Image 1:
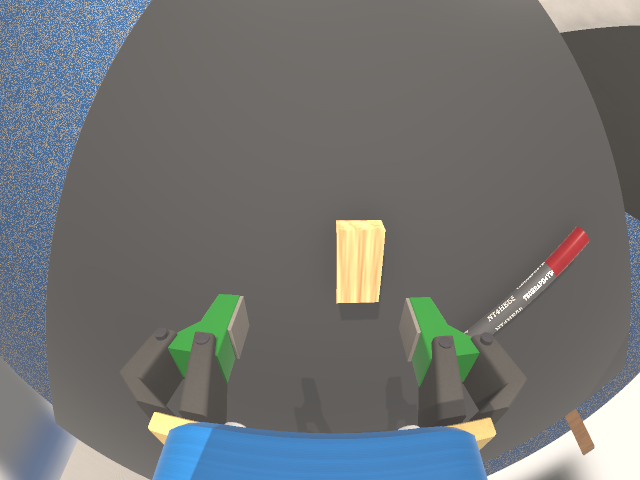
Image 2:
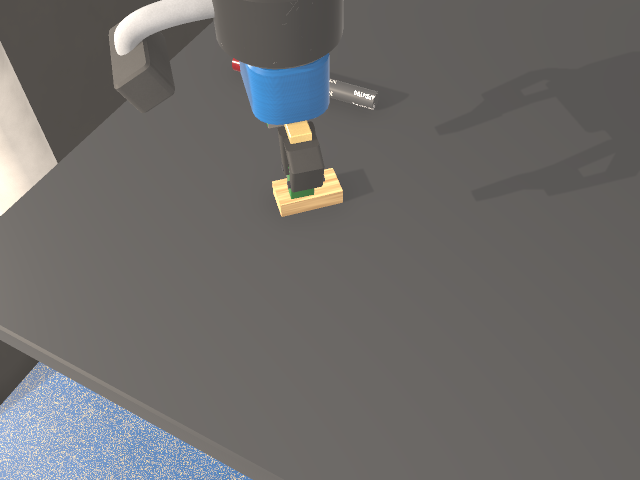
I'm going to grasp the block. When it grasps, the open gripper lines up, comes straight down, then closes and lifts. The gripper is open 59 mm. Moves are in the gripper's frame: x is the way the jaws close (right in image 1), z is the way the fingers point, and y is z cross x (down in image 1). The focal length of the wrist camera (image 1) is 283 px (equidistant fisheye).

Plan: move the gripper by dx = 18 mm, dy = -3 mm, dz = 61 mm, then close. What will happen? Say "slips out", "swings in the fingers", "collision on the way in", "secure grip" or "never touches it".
secure grip

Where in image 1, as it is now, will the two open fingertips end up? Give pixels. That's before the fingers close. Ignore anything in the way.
(305, 234) and (409, 235)

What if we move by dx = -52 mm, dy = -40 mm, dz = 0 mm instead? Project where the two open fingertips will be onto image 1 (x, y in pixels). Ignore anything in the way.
(108, 216) and (252, 212)

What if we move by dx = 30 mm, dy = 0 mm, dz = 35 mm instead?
(325, 264) and (442, 264)

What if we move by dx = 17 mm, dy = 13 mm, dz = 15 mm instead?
(295, 311) and (424, 310)

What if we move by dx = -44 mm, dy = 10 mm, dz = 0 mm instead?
(157, 318) and (286, 330)

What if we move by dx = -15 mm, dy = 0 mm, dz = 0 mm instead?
(210, 308) and (362, 314)

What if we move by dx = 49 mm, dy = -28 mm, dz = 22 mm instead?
(375, 222) and (501, 226)

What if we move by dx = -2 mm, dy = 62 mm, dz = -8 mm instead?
(261, 408) and (377, 410)

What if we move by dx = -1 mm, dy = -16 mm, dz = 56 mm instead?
(266, 215) and (380, 216)
